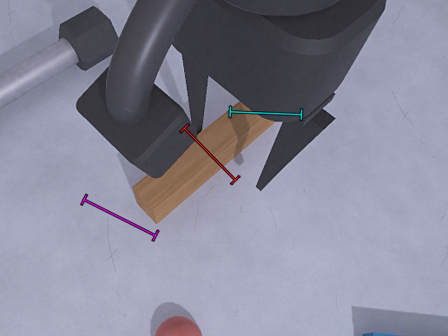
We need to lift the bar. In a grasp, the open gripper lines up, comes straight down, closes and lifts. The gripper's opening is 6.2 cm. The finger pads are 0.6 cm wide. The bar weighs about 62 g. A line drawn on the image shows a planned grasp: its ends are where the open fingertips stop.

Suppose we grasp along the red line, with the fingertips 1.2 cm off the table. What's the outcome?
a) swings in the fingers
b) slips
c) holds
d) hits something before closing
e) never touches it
c
